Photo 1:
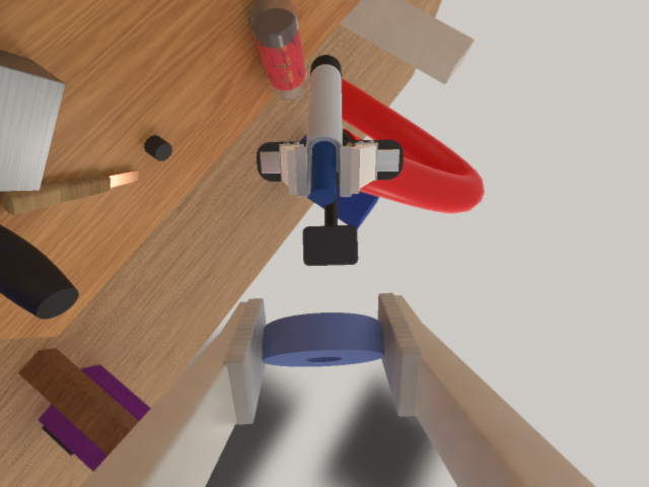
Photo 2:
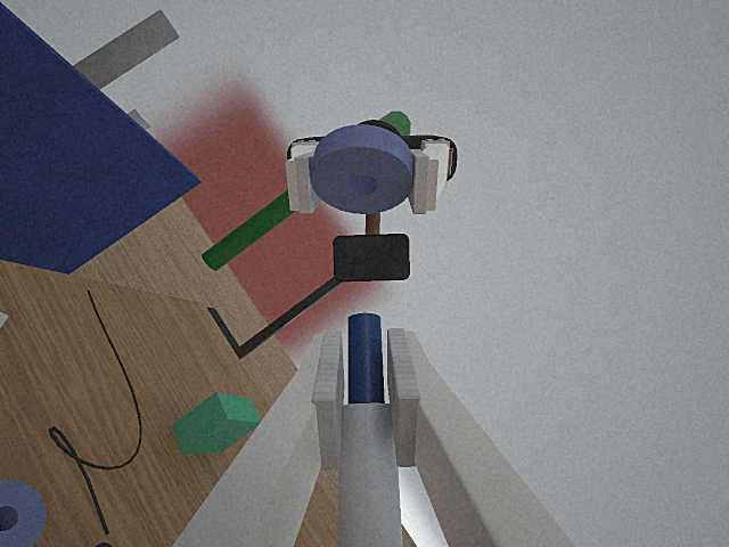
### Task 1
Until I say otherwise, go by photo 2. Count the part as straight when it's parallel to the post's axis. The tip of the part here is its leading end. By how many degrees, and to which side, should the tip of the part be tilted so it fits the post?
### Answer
3° to the right
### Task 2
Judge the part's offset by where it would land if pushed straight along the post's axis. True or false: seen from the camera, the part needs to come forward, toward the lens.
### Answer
False
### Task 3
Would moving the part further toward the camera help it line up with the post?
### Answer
No
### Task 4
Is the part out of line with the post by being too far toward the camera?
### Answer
Yes
